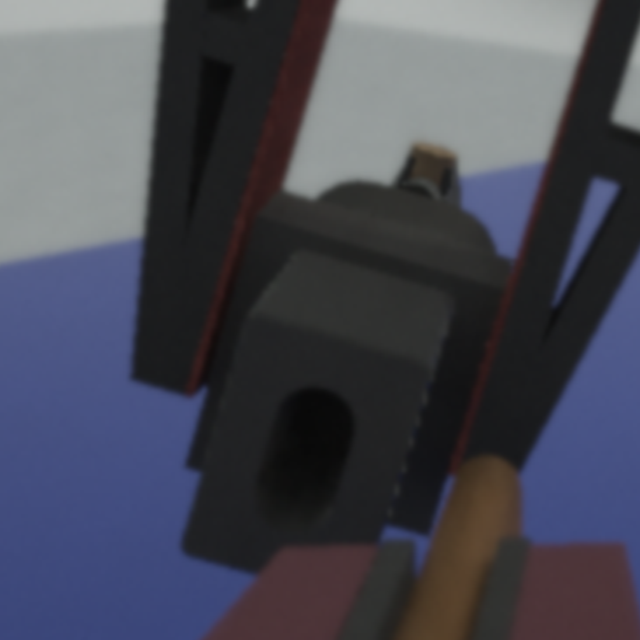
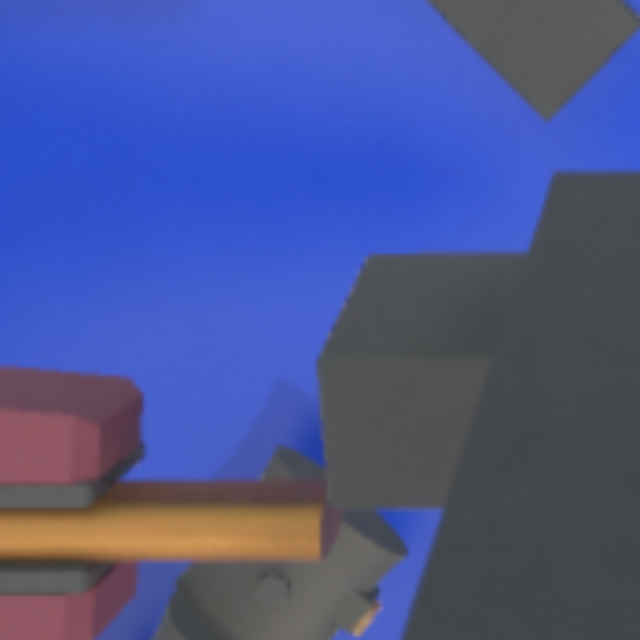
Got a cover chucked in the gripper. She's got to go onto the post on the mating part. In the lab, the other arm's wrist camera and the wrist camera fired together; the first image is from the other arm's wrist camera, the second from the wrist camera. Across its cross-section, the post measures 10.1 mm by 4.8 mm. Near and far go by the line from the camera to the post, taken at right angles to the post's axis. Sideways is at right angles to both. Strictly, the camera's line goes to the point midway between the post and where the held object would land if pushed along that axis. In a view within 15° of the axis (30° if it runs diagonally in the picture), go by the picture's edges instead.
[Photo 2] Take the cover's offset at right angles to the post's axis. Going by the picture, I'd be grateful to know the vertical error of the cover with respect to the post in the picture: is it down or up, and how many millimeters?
Up, 11 mm
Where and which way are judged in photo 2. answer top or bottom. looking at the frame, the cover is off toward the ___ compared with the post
top
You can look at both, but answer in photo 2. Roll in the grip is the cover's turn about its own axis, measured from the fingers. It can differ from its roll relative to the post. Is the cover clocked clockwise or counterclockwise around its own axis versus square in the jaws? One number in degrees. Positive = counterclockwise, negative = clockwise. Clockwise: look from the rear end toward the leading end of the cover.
0
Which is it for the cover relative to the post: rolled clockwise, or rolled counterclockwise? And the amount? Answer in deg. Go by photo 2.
counterclockwise, 18 degrees
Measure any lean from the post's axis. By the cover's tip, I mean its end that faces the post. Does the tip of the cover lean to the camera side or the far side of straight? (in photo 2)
It leans to the far side, by 4°.
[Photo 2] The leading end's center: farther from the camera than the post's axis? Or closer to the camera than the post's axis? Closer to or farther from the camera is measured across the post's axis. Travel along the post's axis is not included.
closer
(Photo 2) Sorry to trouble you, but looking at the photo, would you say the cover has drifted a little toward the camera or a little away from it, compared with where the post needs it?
toward
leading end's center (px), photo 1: (304, 460)
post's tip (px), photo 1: (487, 527)
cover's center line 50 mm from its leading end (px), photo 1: (389, 287)
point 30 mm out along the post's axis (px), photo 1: (519, 417)
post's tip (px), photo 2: (331, 518)
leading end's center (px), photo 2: (349, 374)
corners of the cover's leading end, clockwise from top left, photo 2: (368, 249), (379, 386), (328, 514), (314, 359)
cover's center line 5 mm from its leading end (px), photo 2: (409, 373)
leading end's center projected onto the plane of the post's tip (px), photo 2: (324, 374)
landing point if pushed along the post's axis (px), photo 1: (298, 468)
